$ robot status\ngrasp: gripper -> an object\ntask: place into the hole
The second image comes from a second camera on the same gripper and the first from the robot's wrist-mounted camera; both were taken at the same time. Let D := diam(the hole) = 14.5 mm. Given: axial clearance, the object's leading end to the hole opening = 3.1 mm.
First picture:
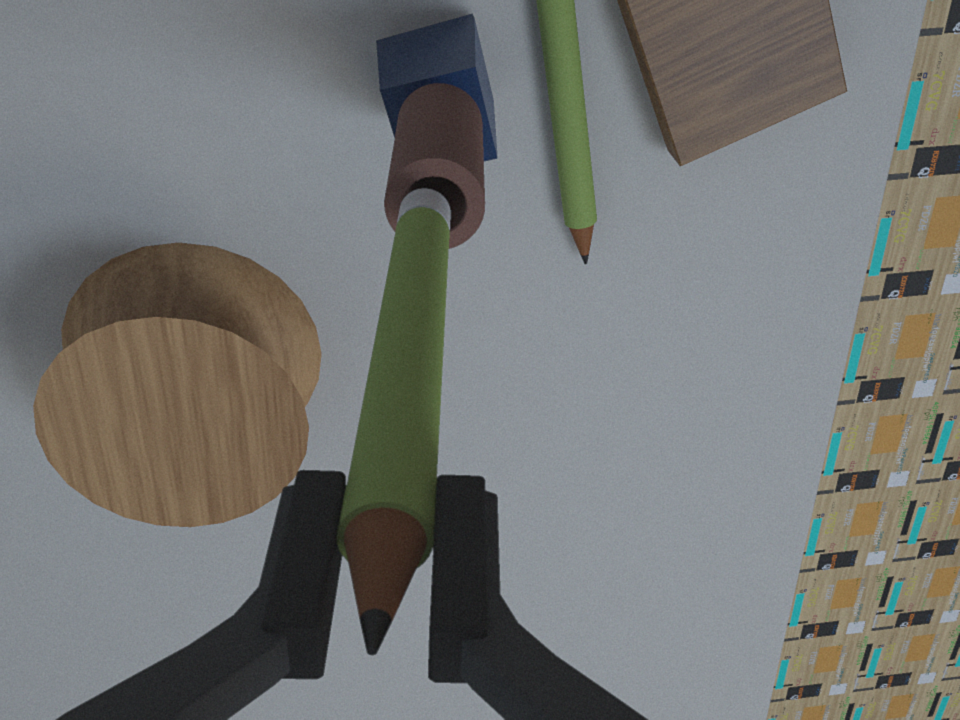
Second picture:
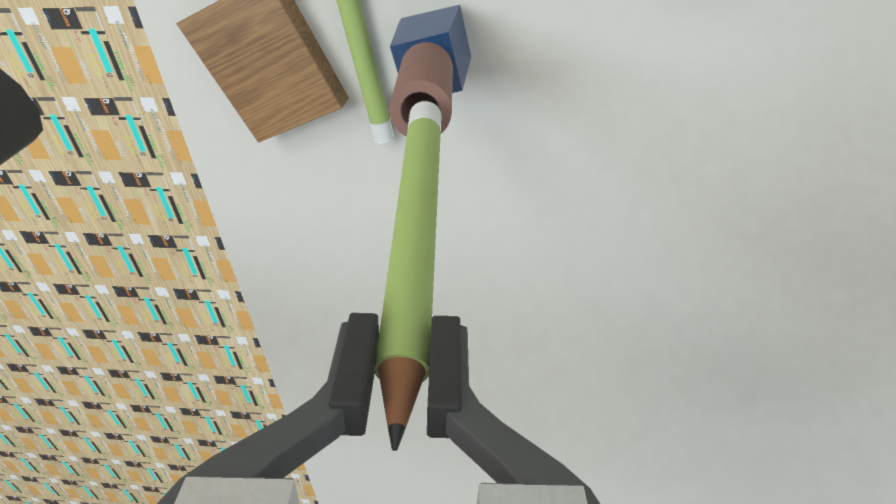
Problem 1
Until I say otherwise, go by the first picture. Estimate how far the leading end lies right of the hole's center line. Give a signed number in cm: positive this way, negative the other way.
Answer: -0.21
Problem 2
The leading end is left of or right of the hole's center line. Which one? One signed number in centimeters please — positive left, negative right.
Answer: 0.21
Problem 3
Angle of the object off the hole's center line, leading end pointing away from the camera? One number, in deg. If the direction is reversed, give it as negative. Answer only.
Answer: 6
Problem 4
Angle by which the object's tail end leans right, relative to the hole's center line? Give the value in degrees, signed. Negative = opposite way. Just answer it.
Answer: -1
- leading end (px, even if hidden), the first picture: (425,211)
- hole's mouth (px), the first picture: (434,205)
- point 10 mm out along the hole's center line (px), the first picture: (433,225)
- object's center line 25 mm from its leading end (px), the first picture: (420,253)
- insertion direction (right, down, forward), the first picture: [-0.01, -0.58, 0.82]
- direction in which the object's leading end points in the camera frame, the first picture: [-0.01, -0.49, 0.87]
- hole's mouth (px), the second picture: (420,111)
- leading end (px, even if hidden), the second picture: (425,114)
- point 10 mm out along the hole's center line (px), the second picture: (418,121)
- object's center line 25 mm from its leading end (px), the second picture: (422,150)
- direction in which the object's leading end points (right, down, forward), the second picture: [0.00, -0.66, 0.75]
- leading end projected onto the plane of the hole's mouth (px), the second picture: (426,111)
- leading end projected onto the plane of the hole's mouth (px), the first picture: (425,205)
